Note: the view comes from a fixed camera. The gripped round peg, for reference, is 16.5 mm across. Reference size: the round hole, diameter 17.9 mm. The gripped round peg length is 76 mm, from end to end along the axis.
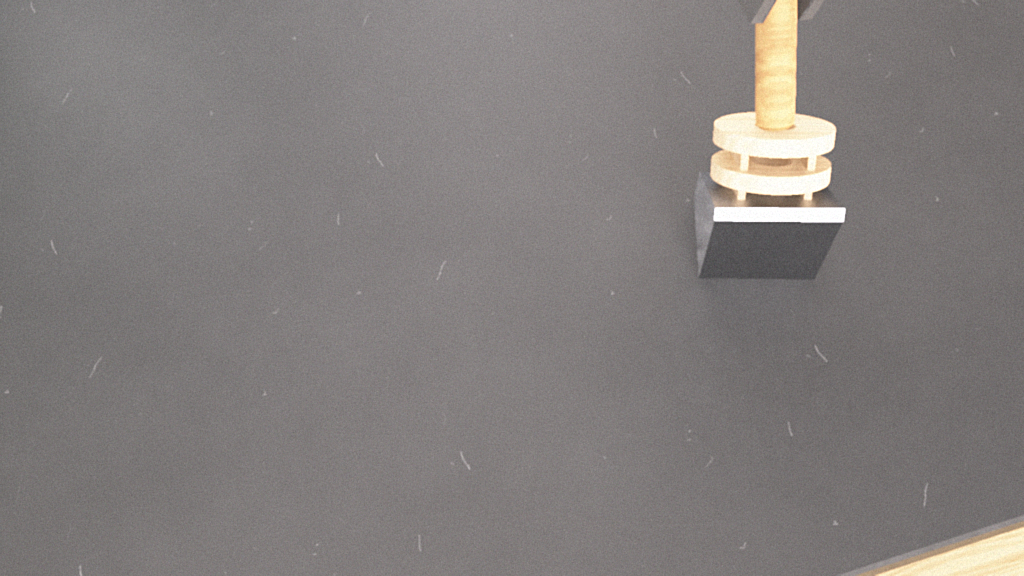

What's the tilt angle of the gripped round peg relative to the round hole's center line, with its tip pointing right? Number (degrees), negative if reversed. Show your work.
Tip at (774, 126)
50 mm back along its center line: (776, 9)
If it were straight, that would be at (786, 8)
The difference has a component of 10.0 px left
At about 2.5 px/mm, that's 10.0 / 2.5 = 4.0 mm
Its rear end leans asin(4.0 / 50) = 5° that way, so its tip points right
Answer: 5
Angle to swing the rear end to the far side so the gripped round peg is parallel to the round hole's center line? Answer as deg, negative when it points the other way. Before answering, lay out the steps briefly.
If it were straight, the gripped round peg would be seen about 77° from end-on
It's seen about 73° from end-on
Its rear end leans 77 - 73 = 4° to the near side, so its tip points to the far side
Answer: 4
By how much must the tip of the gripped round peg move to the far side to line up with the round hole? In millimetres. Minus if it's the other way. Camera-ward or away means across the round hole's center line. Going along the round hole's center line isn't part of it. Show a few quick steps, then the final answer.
Tip at (774, 126), round hole at (775, 125)
Gap along the axis ≈ 0.8 mm
Pushed straight in, it lands at (774, 128)
Its miss has a component of 3.3 px to the near side
Scale that way ≈ 0.54 px/mm
Offset = 3.3 / 0.54 = 6.1 mm
Answer: 6.1
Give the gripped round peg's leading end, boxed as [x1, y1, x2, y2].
[760, 122, 789, 131]
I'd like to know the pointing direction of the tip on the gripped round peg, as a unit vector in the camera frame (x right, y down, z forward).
[0.11, 0.90, 0.43]
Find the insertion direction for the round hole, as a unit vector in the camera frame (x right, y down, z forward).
[0.01, 0.92, 0.39]
